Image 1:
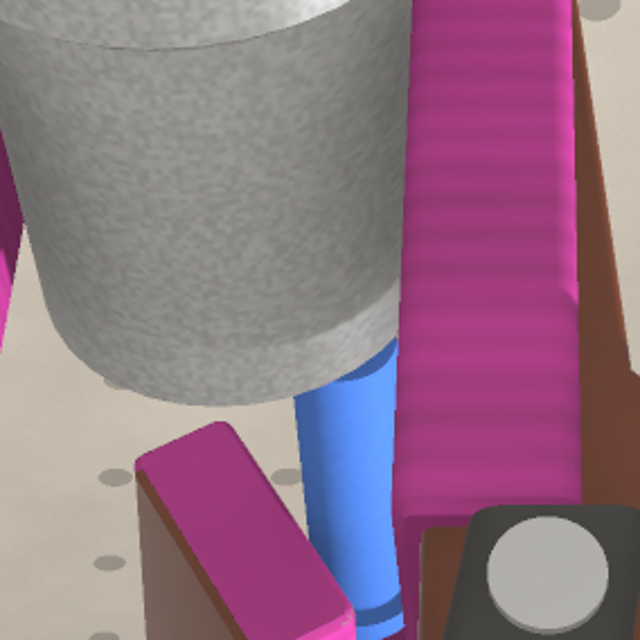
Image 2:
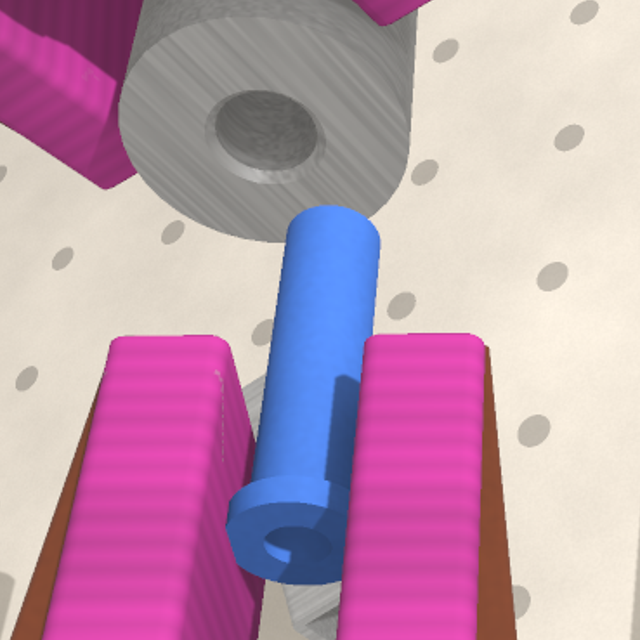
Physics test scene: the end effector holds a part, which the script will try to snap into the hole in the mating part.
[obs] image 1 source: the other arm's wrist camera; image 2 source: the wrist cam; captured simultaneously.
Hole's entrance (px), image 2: (265, 138)
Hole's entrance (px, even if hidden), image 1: (239, 256)
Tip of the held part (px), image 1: (342, 339)
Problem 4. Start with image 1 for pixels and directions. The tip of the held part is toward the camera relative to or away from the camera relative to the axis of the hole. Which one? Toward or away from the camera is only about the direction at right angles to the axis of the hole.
Away
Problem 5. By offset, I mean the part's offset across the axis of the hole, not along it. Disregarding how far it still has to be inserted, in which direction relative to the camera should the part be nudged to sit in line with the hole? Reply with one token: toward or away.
toward
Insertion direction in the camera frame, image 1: [0.00, -0.72, -0.70]
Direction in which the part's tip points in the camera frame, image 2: [0.01, -0.80, 0.59]
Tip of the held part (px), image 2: (333, 240)
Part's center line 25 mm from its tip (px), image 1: (360, 569)
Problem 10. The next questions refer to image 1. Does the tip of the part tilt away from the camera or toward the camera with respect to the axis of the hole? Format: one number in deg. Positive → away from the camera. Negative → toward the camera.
0
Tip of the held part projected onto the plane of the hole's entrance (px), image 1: (330, 214)
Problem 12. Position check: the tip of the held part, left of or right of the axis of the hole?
Right
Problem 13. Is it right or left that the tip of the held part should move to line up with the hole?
Left
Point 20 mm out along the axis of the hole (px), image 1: (269, 467)
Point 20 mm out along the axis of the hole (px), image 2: (237, 327)
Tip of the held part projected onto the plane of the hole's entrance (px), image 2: (343, 138)
